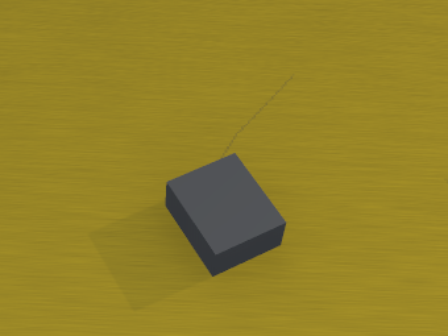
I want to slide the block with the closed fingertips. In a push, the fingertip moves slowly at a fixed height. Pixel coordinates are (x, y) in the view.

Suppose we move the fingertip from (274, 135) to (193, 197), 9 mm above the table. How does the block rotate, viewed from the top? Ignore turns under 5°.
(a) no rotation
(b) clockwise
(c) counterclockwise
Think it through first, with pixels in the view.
In the view, it goes mostly left.
The center of mass is at (223, 213). Projected to the push's height, it's at (224, 209).
The push's line passes above the center of mass.
Pushing left, above the center of mass, turns it counterclockwise.
Answer: c
